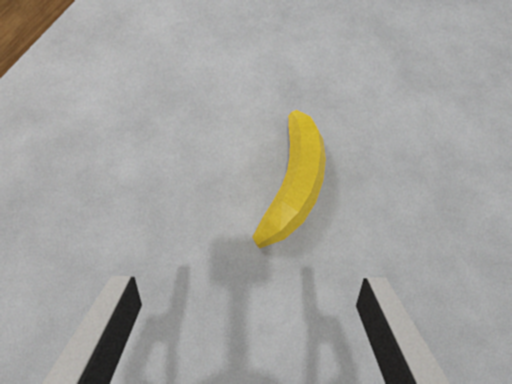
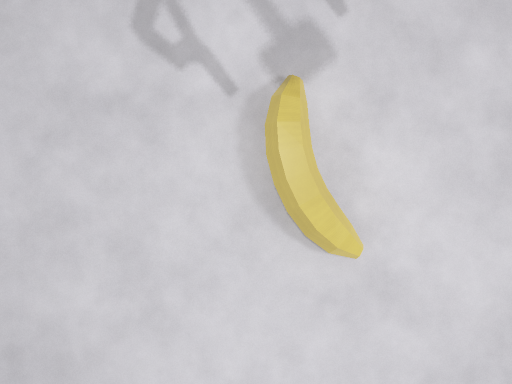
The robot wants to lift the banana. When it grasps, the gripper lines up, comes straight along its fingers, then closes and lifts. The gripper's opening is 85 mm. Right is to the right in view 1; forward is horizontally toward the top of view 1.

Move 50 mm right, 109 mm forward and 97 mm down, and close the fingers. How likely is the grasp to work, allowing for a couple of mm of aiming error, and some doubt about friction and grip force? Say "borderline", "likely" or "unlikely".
borderline

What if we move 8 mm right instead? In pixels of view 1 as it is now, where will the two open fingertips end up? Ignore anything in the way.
(159, 290) and (379, 291)

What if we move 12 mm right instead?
(170, 290) and (389, 291)

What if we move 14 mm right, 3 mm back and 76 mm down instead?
(205, 298) and (337, 298)

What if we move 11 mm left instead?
(108, 290) and (329, 291)
